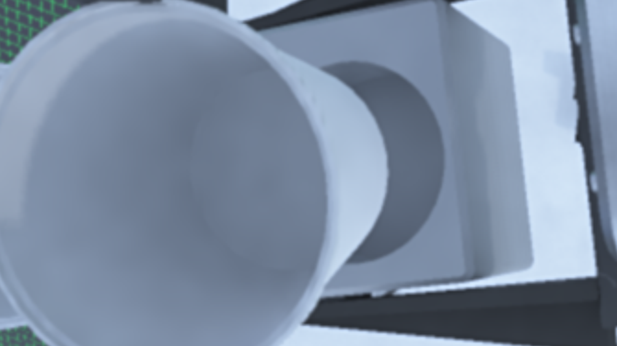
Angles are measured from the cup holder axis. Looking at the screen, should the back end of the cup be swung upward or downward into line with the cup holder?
upward

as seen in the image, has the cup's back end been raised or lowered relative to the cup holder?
it's been lowered.

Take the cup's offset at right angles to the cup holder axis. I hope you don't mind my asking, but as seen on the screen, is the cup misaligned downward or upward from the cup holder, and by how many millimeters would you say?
Downward, 4 mm

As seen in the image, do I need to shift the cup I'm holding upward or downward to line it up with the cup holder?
upward

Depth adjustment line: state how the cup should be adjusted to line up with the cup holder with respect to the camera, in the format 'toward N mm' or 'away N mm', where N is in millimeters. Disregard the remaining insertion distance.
toward 4 mm

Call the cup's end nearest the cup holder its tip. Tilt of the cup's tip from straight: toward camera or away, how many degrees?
Away, 9°
